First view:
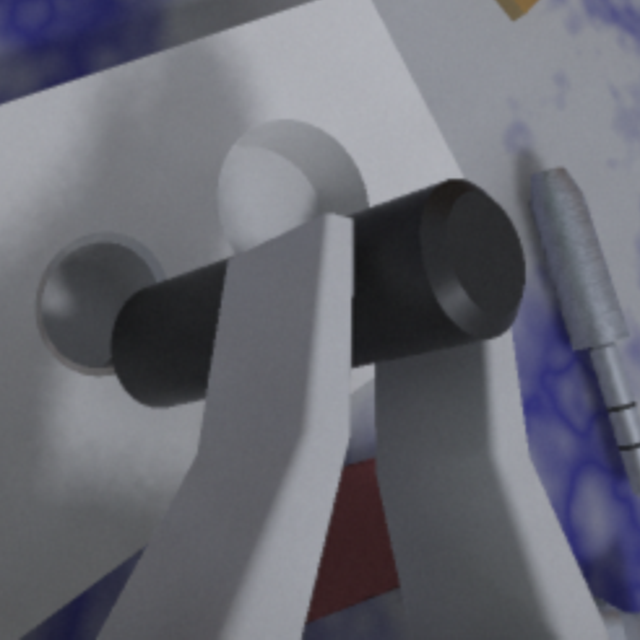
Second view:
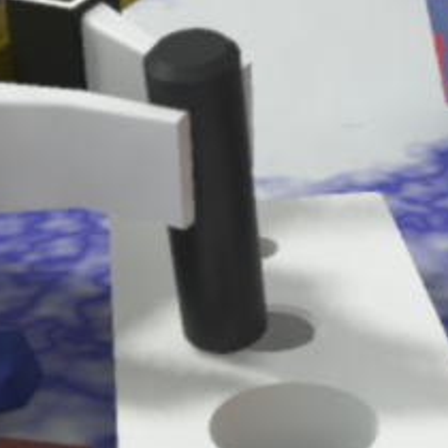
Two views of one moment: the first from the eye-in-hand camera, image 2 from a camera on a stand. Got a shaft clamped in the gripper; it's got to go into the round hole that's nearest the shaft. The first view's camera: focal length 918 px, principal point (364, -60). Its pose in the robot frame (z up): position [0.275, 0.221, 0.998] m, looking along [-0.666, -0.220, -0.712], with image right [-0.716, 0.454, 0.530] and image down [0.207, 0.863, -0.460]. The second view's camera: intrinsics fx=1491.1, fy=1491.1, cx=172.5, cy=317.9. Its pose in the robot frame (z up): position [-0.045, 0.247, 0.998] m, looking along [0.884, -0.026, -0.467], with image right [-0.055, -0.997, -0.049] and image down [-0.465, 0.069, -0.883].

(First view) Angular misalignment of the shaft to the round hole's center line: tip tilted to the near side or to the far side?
near side
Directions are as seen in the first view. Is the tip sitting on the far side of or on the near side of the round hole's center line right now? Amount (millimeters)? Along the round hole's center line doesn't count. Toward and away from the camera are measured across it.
4.2 mm to the far side
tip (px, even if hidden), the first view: (154, 346)
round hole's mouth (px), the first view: (105, 301)
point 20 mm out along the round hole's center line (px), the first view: (153, 275)
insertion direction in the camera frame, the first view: [-0.53, 0.46, 0.71]
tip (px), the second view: (226, 332)
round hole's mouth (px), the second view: (269, 327)
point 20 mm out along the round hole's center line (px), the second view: (268, 238)
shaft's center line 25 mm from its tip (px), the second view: (213, 232)
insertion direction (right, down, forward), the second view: [0.05, 0.88, 0.47]
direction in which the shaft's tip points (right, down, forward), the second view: [0.12, 0.77, 0.63]
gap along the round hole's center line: 1.5 mm
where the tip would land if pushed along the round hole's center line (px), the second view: (226, 338)
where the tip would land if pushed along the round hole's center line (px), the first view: (150, 348)
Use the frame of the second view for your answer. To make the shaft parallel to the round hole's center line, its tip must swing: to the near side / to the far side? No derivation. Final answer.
near side
